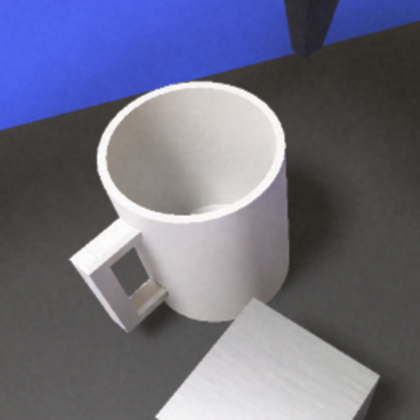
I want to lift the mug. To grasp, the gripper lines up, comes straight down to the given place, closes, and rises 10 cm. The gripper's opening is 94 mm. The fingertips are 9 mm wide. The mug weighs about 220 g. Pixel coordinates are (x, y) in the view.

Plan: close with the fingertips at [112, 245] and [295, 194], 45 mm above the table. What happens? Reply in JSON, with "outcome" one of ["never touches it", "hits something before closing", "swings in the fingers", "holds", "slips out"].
{"outcome": "holds"}
